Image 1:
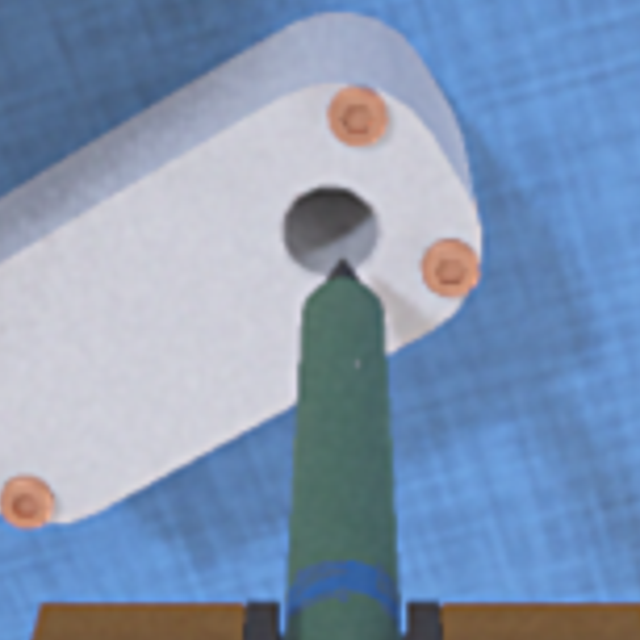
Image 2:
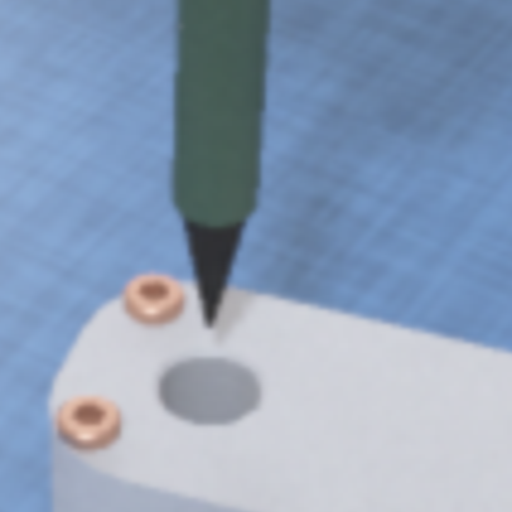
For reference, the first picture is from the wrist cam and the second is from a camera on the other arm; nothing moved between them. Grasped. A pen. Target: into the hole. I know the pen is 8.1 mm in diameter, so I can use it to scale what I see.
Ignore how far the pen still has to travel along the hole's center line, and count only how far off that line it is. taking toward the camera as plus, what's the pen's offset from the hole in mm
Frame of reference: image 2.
-1.6 mm
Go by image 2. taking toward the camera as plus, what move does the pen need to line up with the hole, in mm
+1.6 mm
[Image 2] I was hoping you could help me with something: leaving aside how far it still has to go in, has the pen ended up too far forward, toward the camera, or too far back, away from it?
back
